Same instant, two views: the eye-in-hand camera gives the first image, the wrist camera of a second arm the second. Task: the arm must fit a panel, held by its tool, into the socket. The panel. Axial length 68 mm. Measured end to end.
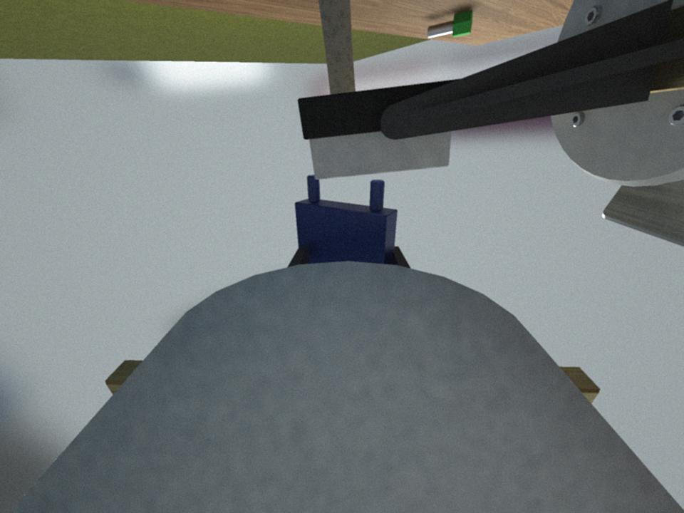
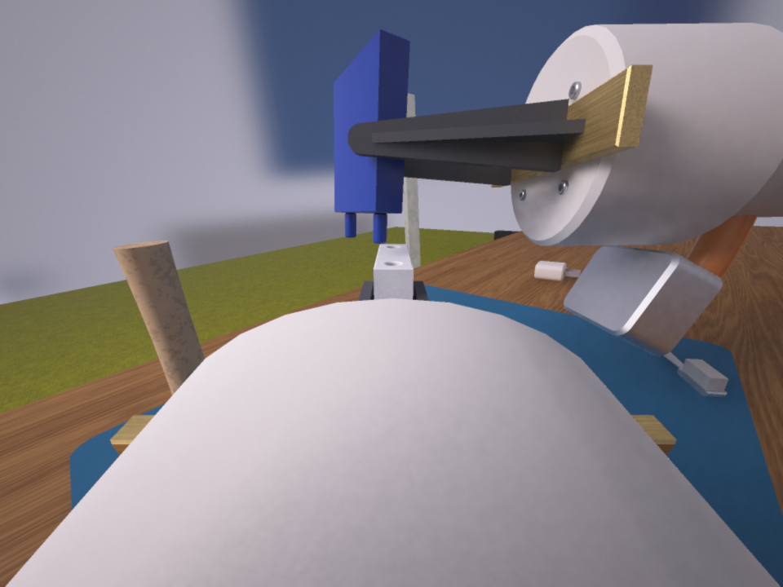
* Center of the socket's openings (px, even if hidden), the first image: (378, 170)
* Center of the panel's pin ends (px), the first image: (343, 177)
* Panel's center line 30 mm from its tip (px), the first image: (343, 244)
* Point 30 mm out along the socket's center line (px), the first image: (381, 246)
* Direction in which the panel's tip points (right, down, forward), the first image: [0.00, -0.91, -0.41]
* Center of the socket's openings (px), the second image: (393, 254)
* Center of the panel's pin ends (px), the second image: (363, 240)
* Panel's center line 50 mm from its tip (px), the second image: (365, 115)
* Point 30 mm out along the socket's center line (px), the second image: (393, 174)
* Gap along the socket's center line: 3.5 mm
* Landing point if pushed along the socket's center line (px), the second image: (363, 247)
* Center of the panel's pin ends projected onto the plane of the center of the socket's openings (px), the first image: (342, 168)
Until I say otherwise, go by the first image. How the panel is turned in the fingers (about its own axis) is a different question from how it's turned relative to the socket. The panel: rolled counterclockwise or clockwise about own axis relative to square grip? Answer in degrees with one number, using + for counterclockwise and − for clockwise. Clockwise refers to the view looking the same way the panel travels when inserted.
+30
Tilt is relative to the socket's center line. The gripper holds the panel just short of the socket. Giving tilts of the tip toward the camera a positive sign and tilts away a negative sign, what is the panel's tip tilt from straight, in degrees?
-2°
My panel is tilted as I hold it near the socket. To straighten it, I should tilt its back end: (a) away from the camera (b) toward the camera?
a
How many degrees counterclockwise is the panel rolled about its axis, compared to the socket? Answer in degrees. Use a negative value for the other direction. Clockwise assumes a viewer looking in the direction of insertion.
+30
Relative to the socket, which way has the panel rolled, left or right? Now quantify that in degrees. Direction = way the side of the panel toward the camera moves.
Left, 30°
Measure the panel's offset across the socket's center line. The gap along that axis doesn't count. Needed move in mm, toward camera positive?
13.1 mm
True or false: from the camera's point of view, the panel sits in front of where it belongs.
False
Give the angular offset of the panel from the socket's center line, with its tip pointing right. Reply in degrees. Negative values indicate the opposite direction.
+5
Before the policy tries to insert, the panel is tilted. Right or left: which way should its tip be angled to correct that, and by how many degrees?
Left, 5 degrees
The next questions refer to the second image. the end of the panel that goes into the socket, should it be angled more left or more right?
right
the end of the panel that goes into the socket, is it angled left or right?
left
